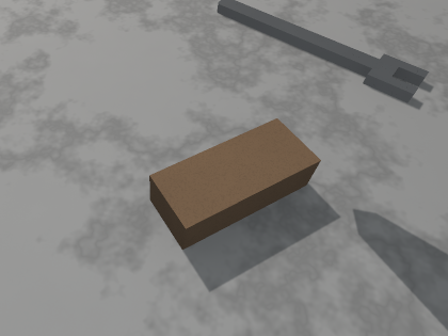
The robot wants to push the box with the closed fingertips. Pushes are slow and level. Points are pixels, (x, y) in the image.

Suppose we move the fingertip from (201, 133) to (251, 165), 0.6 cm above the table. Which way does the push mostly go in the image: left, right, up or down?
right

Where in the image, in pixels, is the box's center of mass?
(232, 180)

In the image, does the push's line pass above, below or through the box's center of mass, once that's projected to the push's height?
Above it

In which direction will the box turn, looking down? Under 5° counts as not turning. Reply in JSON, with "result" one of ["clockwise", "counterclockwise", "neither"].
{"result": "clockwise"}
